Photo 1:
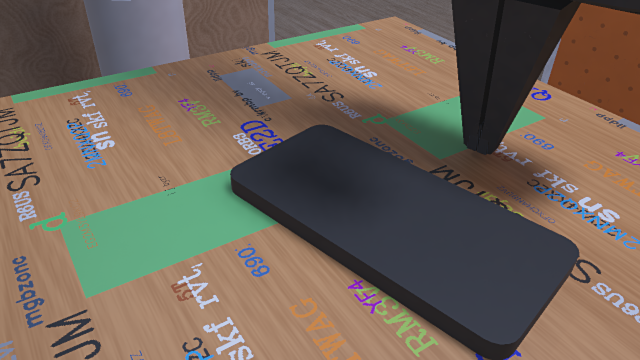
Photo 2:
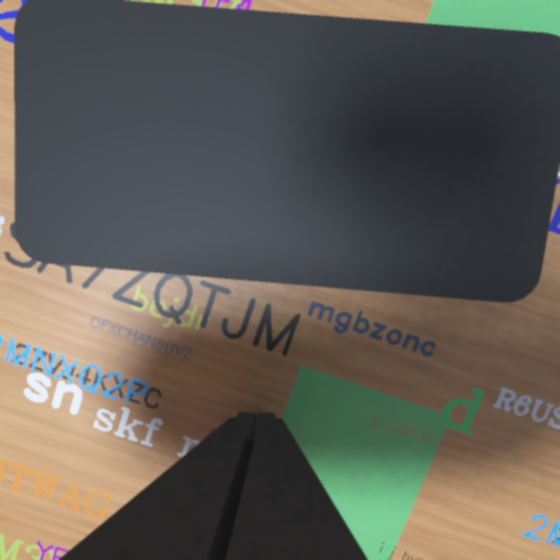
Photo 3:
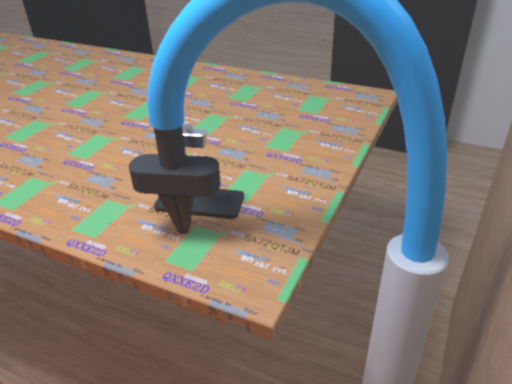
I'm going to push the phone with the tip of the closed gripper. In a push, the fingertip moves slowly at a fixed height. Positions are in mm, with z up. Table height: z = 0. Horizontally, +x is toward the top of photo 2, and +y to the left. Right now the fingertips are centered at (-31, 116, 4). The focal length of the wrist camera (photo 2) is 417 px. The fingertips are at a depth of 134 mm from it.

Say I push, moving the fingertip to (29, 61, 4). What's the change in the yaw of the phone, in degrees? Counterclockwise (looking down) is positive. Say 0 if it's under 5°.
16
